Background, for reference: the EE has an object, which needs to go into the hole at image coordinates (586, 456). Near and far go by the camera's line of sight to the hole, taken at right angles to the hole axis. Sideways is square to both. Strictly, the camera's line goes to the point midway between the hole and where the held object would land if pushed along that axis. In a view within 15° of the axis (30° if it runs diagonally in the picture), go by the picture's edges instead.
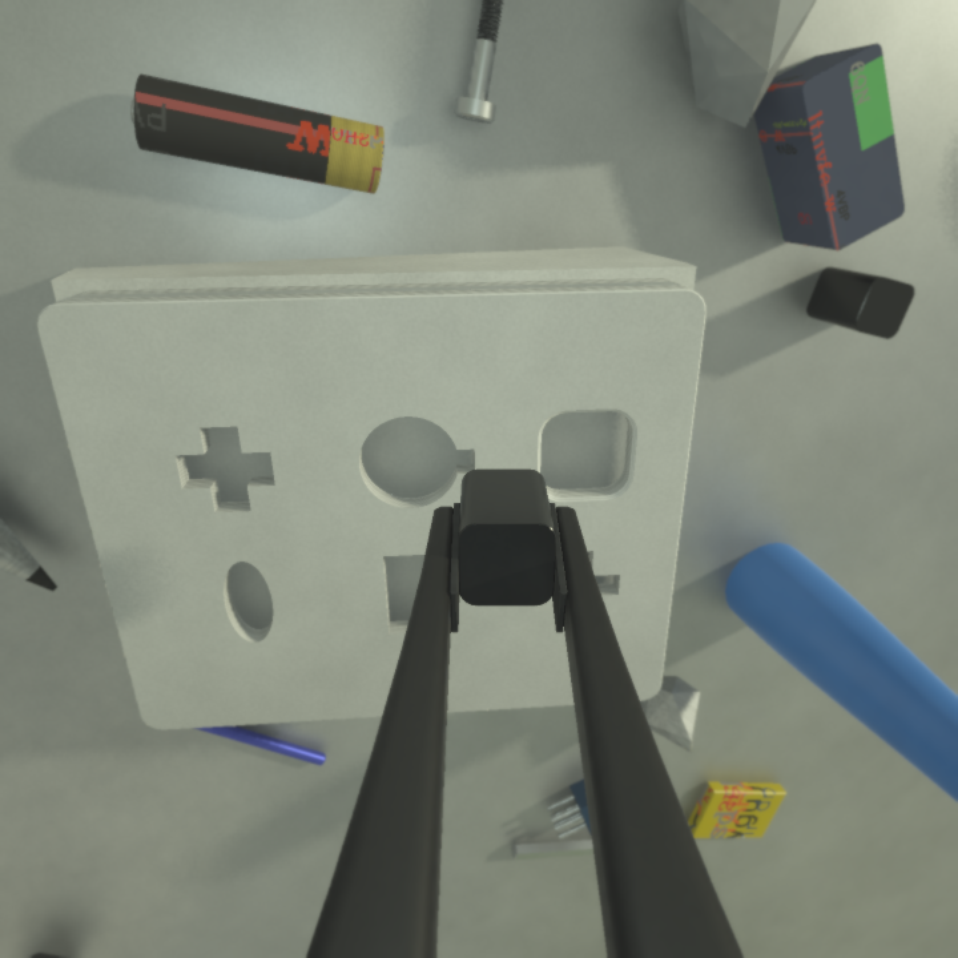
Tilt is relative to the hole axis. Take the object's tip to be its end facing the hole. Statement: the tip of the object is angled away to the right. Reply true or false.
true
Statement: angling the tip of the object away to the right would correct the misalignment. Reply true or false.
false
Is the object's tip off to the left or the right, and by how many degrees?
The right, 4°
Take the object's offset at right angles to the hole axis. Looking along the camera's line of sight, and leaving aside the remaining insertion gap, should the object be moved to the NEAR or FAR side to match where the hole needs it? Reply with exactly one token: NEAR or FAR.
FAR
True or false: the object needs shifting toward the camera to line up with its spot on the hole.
False
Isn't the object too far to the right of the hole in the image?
No
